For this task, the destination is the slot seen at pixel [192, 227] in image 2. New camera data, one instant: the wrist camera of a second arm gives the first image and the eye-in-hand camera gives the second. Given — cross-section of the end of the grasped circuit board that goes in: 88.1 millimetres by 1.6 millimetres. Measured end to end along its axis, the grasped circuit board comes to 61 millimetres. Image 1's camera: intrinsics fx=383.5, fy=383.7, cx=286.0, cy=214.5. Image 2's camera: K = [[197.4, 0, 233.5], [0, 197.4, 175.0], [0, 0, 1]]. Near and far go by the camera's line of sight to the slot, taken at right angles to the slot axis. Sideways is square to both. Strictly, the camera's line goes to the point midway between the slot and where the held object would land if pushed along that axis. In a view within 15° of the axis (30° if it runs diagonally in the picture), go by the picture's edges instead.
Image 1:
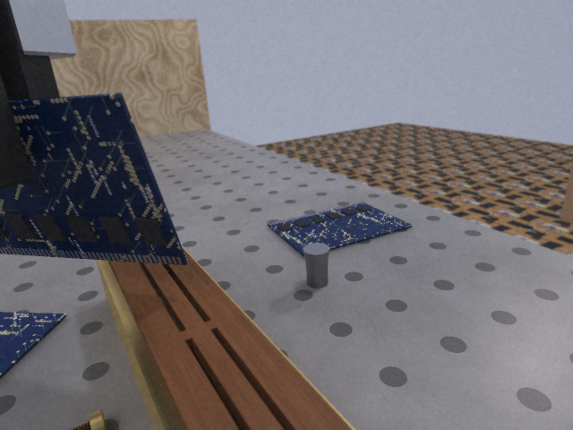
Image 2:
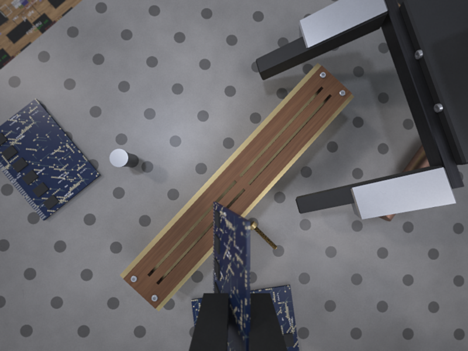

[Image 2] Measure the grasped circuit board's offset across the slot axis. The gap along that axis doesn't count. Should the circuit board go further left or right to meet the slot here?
left
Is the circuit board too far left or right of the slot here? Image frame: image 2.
right
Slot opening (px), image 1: (168, 268)
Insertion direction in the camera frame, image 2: [-0.03, 0.03, 1.00]
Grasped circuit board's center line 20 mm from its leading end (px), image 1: (60, 216)
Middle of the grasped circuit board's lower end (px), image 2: (214, 270)
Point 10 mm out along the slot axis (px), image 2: (189, 231)
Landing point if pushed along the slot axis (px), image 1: (92, 283)
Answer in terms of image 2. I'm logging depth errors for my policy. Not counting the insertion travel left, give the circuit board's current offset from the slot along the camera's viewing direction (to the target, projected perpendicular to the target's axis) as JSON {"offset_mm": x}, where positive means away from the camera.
{"offset_mm": 17.3}
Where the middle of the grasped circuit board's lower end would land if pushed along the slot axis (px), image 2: (215, 263)
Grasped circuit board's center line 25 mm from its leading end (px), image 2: (223, 292)
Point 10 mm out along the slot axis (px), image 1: (163, 246)
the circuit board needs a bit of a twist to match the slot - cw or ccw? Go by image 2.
cw
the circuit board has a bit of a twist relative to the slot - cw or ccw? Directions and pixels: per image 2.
ccw
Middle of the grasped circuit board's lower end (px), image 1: (85, 257)
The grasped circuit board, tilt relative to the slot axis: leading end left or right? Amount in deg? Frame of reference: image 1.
10° right
